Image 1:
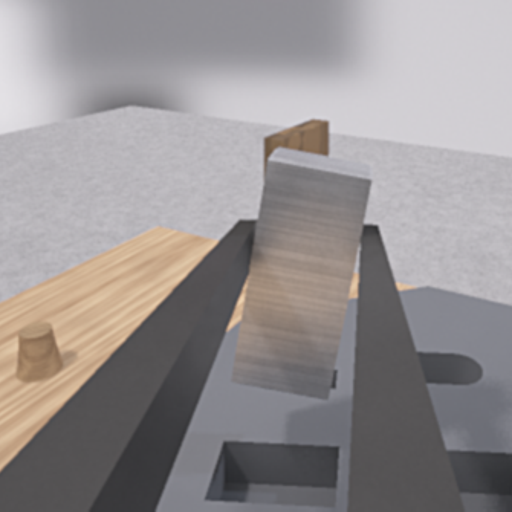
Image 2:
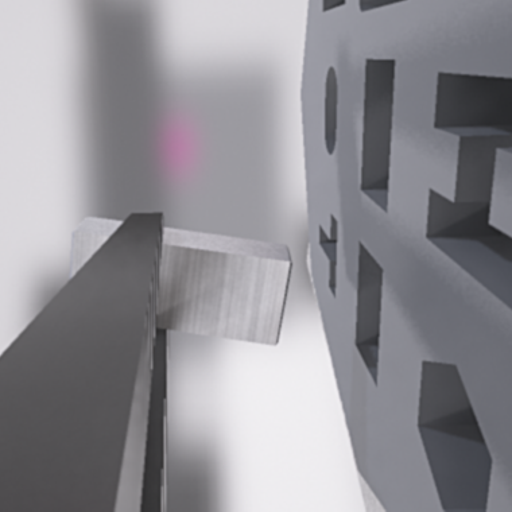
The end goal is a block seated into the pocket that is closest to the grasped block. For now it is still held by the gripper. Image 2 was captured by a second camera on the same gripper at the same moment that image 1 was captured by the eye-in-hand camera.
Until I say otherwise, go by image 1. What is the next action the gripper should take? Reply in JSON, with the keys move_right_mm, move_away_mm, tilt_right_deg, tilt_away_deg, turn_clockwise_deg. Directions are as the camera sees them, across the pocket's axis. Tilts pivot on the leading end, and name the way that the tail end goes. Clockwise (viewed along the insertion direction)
{"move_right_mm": -1.8, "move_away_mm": -9.6, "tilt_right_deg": -9, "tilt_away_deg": -2, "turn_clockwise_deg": 0}
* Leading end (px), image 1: (282, 378)
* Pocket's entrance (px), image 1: (275, 471)
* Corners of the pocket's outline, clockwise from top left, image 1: (223, 440), (339, 446), (335, 507), (203, 500)
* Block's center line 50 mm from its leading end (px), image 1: (315, 198)
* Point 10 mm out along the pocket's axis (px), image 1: (275, 438)
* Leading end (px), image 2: (283, 294)
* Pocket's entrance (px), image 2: (367, 310)
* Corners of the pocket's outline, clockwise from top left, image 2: (359, 240), (383, 269), (376, 387), (355, 344)
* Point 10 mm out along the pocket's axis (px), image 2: (328, 311)
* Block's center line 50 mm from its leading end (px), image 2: (109, 268)
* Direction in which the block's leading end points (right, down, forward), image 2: [0.99, 0.13, -0.07]
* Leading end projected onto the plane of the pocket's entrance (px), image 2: (357, 293)
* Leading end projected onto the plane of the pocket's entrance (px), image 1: (282, 443)
